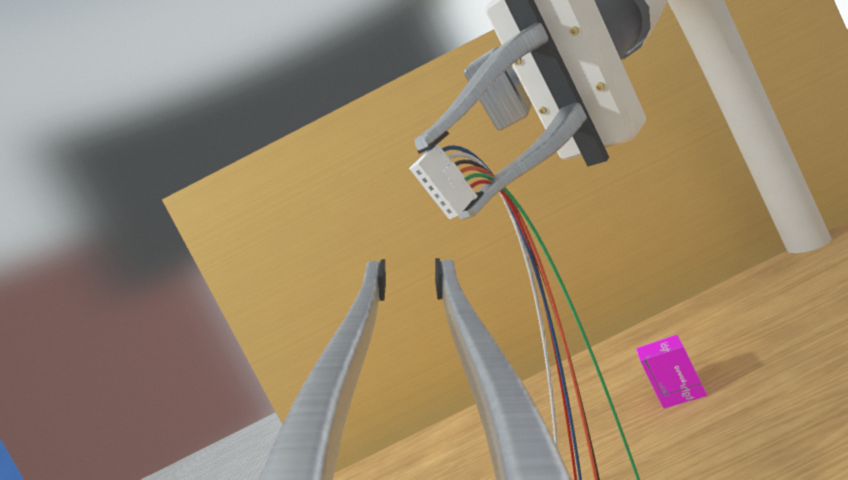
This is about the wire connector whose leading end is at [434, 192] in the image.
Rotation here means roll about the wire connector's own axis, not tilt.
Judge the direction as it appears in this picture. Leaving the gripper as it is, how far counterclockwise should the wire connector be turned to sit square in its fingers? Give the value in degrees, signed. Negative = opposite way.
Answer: -7
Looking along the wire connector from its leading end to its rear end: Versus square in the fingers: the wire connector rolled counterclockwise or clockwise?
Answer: counterclockwise
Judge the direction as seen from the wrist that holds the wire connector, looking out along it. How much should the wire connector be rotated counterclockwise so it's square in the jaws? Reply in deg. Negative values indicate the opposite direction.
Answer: 7
